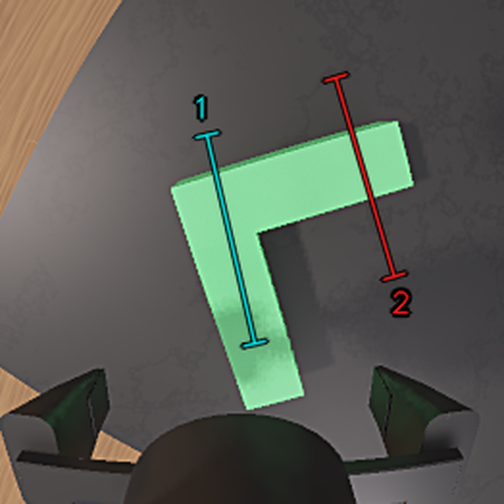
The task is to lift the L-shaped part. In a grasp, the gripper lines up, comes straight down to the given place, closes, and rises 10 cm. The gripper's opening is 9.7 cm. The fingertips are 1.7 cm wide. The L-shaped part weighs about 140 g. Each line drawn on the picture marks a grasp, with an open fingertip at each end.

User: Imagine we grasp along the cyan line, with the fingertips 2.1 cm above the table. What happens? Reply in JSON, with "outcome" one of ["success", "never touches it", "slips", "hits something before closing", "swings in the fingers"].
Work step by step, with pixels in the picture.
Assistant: Open fingertips: (206, 135) and (254, 343)
Way in: a finger hits the L-shaped part at (274, 350).
Answer: {"outcome": "hits something before closing"}
